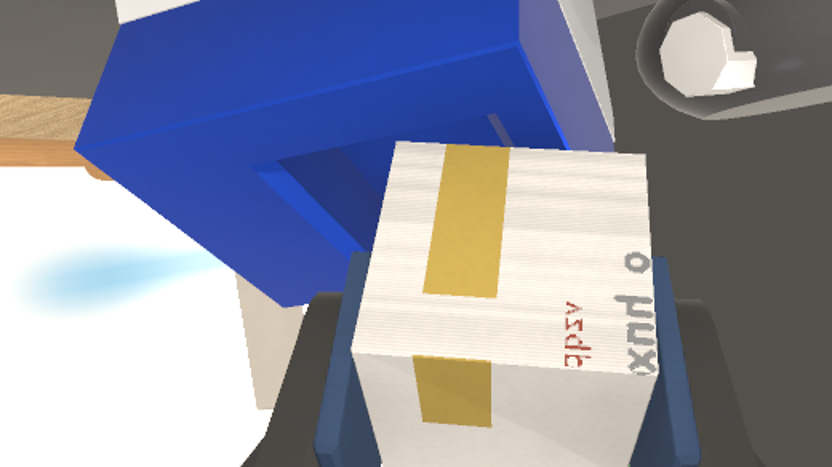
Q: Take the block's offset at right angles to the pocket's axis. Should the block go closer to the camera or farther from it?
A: Farther
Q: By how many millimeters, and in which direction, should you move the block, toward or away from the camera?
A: 7.8 mm away from the camera
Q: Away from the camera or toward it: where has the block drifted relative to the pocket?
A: Toward it
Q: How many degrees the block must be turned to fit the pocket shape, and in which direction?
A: 19° counterclockwise
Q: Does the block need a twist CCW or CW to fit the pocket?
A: It needs a 19° twist CCW.
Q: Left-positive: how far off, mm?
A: -12.1 mm
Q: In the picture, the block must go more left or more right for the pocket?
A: More left
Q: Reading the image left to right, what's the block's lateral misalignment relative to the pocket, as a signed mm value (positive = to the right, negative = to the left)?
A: +12.1 mm
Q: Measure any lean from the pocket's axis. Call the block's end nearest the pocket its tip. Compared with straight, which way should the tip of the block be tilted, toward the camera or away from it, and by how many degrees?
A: Toward the camera, 7°
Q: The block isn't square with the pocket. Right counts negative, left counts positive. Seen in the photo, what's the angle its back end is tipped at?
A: 4°
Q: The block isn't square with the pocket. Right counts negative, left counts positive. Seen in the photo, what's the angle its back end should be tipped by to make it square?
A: -4°
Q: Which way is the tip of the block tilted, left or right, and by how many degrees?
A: Right, 4 degrees
